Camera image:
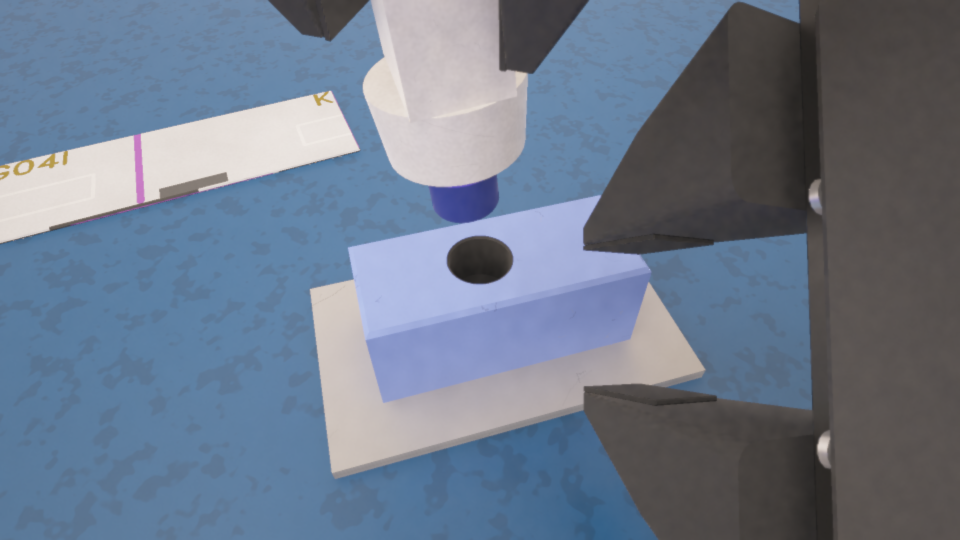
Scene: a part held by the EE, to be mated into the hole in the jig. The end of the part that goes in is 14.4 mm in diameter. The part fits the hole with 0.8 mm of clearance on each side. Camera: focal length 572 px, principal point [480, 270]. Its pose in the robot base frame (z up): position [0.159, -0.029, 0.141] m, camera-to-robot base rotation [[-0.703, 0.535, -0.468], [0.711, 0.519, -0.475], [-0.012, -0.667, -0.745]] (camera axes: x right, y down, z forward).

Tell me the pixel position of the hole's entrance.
[479, 259]
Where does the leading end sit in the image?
[466, 201]
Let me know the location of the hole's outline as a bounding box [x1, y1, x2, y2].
[448, 237, 510, 282]
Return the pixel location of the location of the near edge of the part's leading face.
[466, 223]
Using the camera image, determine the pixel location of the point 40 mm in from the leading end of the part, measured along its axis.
[435, 14]
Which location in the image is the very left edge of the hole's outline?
[448, 259]
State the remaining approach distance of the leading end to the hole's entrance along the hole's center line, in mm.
25.1 mm
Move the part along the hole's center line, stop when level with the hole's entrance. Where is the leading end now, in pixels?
[469, 278]
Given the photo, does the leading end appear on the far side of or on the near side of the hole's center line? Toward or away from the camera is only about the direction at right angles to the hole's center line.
Near side
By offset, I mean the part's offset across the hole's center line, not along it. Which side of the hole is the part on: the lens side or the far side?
the lens side
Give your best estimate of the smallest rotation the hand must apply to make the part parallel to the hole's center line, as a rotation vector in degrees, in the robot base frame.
[-5, -3, 0]
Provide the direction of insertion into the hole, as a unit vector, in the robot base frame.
[0.00, 0.00, -1.00]
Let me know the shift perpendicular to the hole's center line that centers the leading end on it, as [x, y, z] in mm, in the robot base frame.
[-6.5, -2.7, 0.0]
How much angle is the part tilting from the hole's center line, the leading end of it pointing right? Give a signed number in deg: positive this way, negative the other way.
6
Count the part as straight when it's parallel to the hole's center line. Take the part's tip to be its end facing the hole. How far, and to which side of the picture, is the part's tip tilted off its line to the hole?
6° to the right
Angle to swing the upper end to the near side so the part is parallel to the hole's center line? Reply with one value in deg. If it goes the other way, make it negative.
2
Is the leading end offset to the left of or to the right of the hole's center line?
Left
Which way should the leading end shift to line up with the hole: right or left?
Right
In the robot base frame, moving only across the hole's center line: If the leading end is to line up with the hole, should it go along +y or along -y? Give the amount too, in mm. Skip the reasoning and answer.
-y, 2.7 mm
